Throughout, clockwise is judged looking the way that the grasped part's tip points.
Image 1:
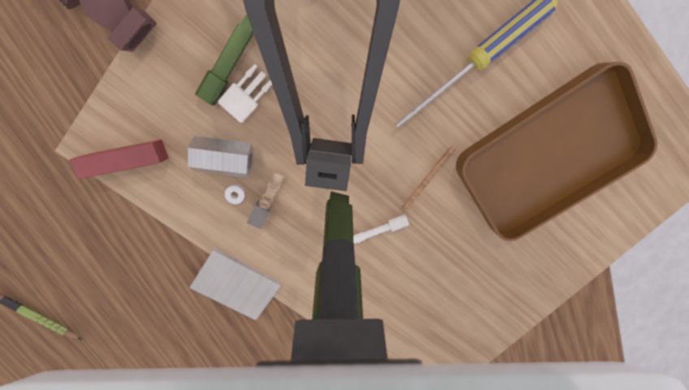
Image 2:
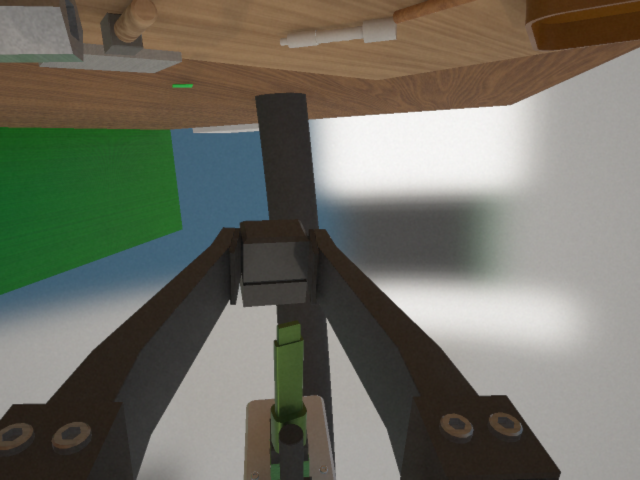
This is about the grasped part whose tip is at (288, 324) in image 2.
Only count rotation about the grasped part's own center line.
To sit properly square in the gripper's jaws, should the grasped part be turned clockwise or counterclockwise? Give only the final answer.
counterclockwise
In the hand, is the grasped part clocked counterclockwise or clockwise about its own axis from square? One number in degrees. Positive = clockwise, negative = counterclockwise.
17
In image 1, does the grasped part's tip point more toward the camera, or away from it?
away
